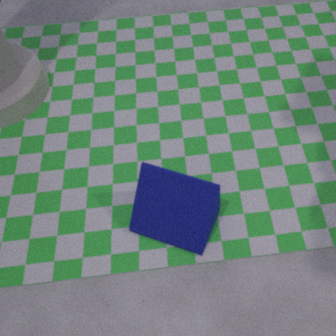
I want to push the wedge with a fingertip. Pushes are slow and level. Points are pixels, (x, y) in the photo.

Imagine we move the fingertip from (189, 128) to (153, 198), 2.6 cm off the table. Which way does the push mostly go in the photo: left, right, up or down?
down

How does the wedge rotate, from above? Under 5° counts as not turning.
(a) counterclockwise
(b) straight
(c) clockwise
a
